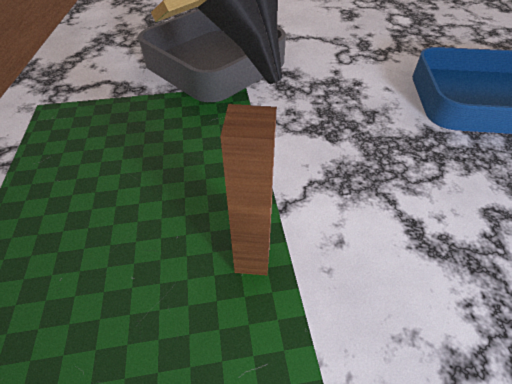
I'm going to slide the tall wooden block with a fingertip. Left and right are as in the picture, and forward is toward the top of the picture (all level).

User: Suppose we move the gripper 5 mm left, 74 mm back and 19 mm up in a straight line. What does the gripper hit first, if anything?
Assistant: Nothing
